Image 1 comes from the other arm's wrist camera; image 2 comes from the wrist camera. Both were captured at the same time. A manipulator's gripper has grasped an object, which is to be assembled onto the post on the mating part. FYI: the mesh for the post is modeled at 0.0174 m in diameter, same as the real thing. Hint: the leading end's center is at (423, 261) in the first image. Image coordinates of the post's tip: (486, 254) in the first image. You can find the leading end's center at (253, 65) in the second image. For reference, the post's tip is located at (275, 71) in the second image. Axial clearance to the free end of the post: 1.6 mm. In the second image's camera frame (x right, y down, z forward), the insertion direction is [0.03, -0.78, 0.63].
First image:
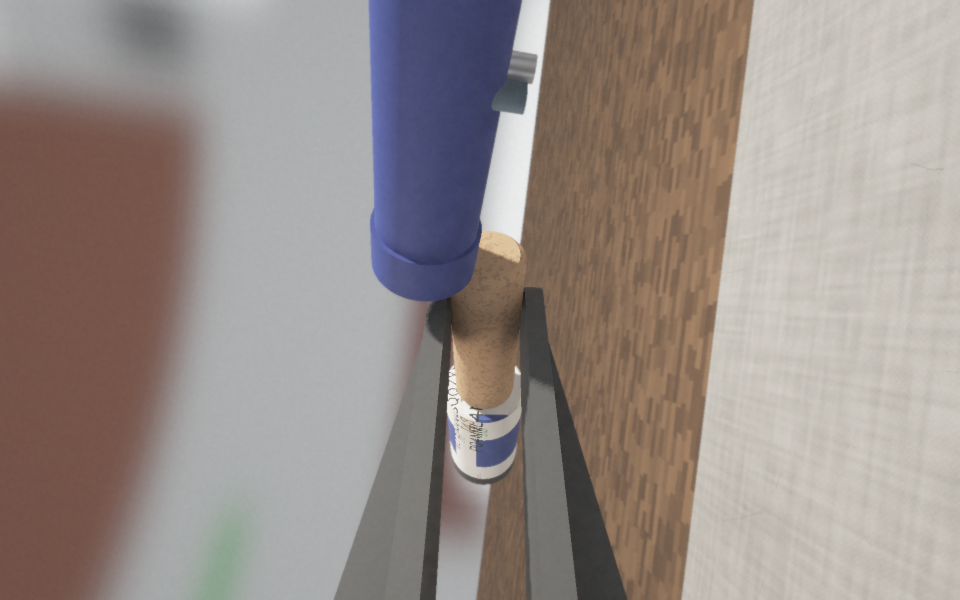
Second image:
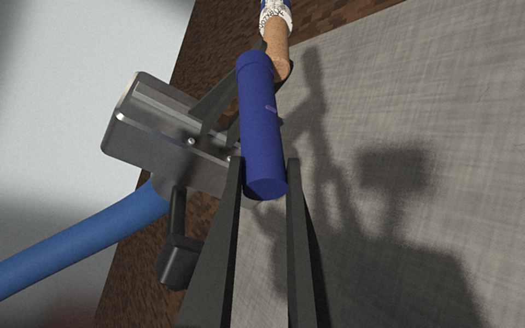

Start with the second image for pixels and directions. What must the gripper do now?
Tilt the object's back end 6° to the left and 5° toward the viewer, pivoting on its leading end. Move the object 0.0133 m to the right and 0.0040 m away from the viewer. Then slide it straight on.
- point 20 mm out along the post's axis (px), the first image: (488, 179)
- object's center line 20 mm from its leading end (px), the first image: (429, 187)
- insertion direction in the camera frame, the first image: [0.00, 0.61, 0.79]
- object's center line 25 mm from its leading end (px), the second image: (256, 94)
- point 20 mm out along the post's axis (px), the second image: (275, 91)
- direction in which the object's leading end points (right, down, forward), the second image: [-0.07, -0.83, 0.55]
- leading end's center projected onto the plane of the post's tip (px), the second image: (254, 64)
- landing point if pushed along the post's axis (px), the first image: (424, 266)
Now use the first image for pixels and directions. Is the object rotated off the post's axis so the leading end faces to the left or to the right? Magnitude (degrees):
8° left
